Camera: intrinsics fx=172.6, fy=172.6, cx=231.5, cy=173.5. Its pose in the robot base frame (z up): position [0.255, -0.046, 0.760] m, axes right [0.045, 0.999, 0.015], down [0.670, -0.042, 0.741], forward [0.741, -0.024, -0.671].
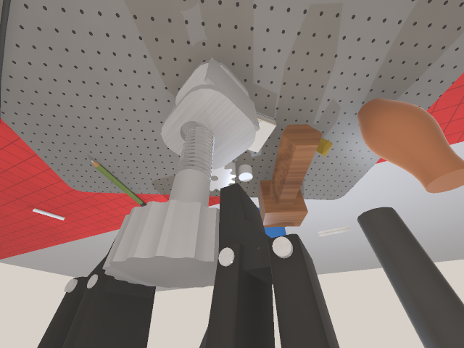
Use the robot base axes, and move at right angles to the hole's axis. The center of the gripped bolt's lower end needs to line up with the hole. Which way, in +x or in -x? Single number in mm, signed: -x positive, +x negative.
+3.2
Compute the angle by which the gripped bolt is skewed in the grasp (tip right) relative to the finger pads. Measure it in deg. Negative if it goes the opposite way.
0
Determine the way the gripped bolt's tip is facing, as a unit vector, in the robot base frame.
[0.00, 0.00, -1.00]
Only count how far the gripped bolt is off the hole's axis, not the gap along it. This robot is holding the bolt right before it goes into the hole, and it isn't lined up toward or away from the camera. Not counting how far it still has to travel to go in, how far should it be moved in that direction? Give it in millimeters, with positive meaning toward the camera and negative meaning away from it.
+1.8 mm
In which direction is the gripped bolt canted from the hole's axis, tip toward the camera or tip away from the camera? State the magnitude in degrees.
0°
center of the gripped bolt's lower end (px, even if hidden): [200, 137]
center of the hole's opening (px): [194, 134]
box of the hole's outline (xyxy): [180, 121, 209, 145]
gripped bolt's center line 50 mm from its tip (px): [190, 195]
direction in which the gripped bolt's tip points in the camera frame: [-0.01, -0.74, 0.67]
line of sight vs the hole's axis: 36°
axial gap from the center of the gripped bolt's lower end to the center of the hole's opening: 0.1 mm
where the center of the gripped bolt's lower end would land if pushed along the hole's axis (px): [200, 137]
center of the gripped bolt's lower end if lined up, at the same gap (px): [194, 134]
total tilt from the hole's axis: 0°
